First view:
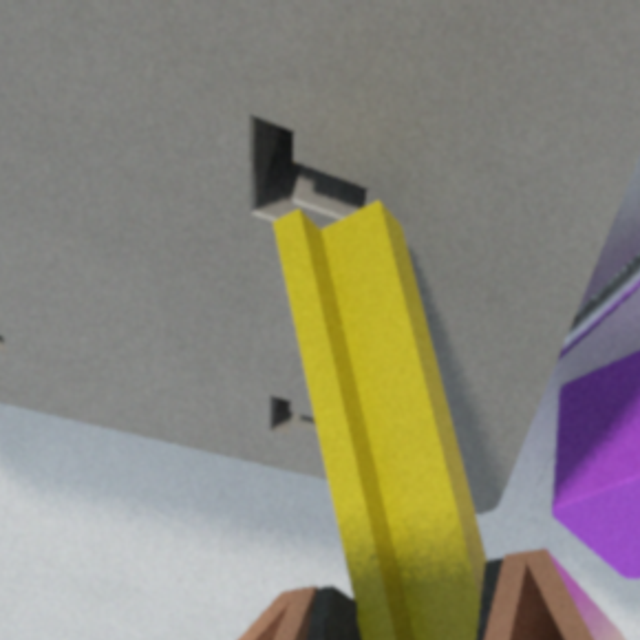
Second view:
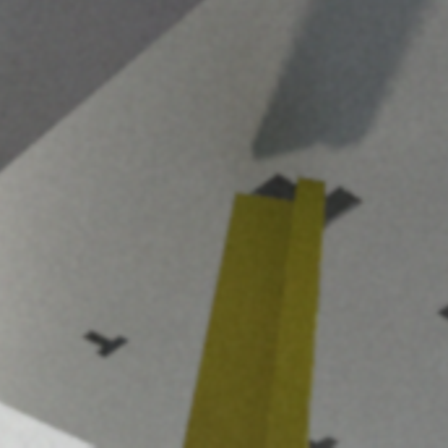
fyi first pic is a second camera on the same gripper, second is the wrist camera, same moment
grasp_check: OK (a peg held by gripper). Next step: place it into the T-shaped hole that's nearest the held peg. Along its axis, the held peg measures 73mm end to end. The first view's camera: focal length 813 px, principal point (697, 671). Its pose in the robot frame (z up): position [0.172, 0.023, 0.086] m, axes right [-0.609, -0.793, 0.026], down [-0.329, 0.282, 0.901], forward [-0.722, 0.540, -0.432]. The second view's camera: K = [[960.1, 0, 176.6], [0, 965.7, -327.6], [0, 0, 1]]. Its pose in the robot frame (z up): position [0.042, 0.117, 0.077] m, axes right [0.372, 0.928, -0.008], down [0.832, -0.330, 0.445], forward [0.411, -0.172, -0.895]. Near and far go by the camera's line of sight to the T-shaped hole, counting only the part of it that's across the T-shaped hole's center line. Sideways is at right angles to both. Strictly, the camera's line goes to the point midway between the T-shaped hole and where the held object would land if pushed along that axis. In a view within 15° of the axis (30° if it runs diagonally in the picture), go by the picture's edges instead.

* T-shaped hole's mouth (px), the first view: (310, 188)
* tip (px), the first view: (348, 231)
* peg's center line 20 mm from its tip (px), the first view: (385, 388)
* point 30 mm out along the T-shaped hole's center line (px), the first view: (252, 398)
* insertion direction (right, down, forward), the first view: [-0.03, -0.90, 0.43]
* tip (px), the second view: (279, 212)
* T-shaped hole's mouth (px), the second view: (298, 203)
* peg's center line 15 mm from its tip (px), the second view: (264, 315)
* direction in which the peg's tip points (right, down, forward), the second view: [0.20, -0.17, 0.96]
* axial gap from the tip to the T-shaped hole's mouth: 3.5 mm
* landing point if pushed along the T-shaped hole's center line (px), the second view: (276, 185)
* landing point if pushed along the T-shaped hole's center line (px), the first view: (353, 210)
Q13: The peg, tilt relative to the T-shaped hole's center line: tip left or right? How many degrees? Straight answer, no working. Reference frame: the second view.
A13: 9 degrees right
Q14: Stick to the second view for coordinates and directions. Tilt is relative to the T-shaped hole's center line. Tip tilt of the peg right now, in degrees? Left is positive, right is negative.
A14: -9°
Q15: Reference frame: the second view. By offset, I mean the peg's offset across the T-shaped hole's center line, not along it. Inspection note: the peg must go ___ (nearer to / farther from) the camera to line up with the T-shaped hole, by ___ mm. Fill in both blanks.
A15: Farther from, 3.8 mm
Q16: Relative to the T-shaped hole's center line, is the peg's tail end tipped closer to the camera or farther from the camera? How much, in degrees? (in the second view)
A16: 17 degrees closer
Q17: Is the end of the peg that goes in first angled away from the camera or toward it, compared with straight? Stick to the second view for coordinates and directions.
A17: away
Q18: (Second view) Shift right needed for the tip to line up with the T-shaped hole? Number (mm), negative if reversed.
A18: 2.4
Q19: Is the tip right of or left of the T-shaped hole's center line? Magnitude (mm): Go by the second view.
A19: 2.4 mm left
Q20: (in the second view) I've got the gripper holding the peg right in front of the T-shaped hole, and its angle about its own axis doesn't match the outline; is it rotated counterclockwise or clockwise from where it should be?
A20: It's rotated 42° counterclockwise from where it should be.
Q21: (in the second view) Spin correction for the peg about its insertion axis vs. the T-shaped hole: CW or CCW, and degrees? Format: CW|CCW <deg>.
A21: CW 42
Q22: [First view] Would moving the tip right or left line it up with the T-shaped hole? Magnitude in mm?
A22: 4.5 mm left
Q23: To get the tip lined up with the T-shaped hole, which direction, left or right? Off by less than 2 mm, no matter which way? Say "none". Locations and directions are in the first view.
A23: left
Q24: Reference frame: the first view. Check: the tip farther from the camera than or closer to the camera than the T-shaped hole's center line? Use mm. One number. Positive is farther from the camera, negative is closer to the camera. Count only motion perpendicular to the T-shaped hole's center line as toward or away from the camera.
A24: 0.2
